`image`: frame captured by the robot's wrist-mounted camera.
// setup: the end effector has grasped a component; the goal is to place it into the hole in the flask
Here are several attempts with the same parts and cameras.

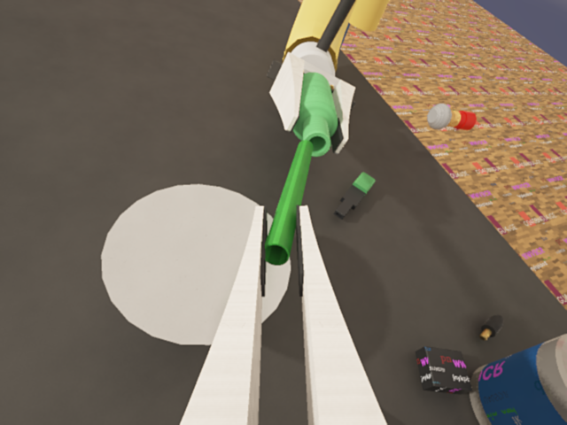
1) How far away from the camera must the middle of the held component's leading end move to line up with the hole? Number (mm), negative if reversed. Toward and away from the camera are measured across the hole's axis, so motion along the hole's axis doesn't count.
2.3

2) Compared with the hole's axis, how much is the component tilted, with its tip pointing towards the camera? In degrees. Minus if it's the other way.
-9

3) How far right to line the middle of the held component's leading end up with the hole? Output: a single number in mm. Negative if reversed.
8.2
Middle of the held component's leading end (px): [305, 147]
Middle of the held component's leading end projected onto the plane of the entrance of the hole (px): [305, 142]
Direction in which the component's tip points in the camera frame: [0.15, -0.49, 0.86]

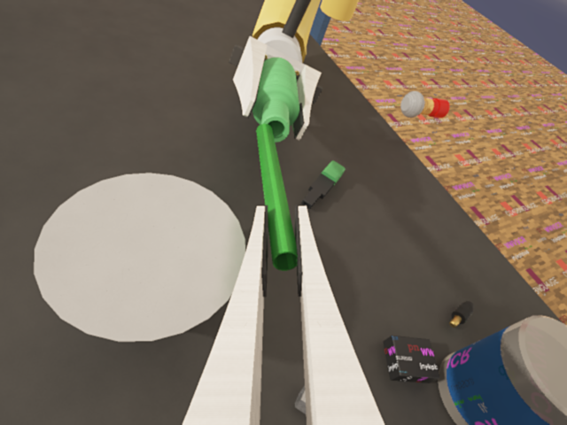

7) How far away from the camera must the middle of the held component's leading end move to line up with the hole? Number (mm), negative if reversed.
-0.7

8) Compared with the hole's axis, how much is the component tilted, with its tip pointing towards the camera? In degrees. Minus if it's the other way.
-2

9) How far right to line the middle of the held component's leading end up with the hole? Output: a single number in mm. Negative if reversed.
7.5
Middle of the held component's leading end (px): [264, 131]
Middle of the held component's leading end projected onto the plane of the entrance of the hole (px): [264, 129]
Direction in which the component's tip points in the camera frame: [-0.11, -0.60, 0.80]

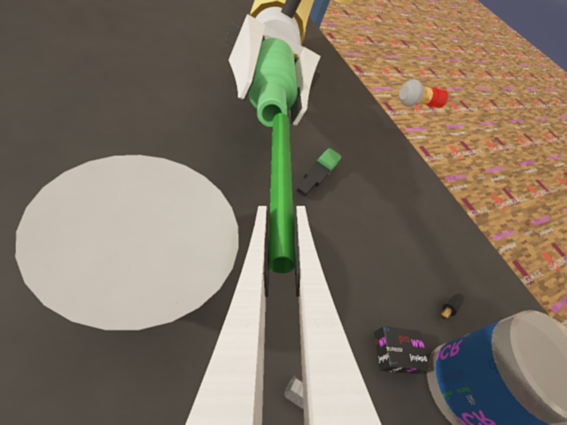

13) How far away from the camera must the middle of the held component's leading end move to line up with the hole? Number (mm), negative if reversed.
-4.8

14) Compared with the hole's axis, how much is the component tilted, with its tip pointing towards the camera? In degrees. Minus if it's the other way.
0

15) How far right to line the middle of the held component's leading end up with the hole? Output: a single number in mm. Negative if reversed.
-6.1
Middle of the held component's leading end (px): [280, 120]
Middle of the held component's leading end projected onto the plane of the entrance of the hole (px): [280, 120]
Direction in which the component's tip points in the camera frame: [-0.01, -0.66, 0.75]

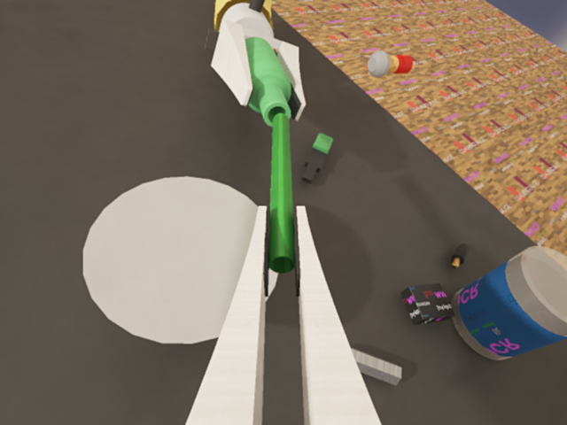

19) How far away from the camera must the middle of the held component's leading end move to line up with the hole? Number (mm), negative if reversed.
2.2

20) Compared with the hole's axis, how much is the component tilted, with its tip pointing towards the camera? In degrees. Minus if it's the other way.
-6

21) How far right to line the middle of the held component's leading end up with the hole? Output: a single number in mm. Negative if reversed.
-1.0
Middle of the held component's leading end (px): [280, 120]
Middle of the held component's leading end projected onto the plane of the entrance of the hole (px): [277, 112]
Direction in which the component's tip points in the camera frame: [-0.01, -0.66, 0.75]
